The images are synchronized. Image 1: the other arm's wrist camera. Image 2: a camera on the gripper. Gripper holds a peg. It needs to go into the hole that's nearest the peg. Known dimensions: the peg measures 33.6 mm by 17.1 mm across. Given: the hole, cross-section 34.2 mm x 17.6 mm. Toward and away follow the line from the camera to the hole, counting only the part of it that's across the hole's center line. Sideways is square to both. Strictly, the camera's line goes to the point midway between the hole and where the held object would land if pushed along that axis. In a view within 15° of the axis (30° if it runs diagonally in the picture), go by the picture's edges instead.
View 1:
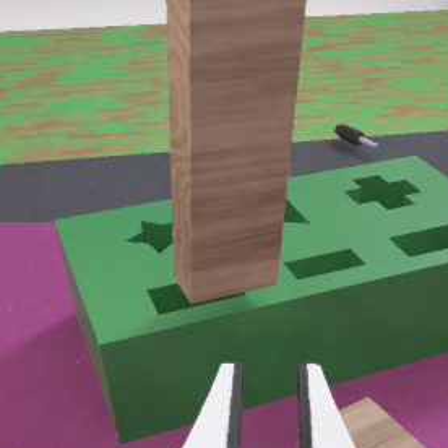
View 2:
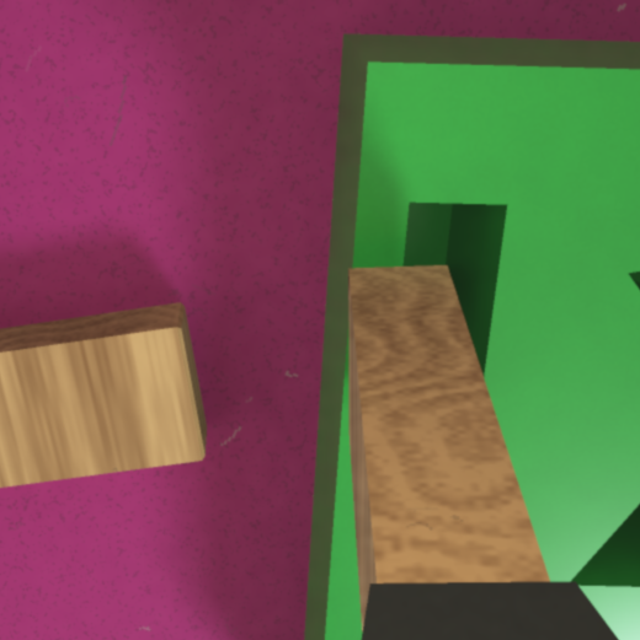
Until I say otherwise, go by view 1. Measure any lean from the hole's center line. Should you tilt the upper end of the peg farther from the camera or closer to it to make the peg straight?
farther
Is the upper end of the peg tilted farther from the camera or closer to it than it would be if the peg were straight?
closer
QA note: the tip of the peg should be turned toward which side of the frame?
Right
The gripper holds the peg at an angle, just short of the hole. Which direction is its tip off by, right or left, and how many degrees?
Left, 4 degrees
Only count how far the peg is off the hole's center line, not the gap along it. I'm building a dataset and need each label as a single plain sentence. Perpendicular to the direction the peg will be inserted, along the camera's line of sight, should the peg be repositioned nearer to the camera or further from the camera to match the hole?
It should be repositioned further from the camera.
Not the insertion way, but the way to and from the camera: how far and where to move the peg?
7.0 mm farther from the camera
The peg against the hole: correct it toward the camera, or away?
away
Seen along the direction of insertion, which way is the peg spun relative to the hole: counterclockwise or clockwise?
It's spun counterclockwise.
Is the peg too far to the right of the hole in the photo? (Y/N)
Y
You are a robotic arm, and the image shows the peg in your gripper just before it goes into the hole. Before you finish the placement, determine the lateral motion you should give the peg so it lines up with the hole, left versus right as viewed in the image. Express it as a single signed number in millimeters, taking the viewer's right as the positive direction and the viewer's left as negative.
-11.2 mm
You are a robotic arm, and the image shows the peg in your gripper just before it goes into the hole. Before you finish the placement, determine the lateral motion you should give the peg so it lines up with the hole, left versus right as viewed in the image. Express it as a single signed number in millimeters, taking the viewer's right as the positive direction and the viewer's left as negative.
-11.2 mm
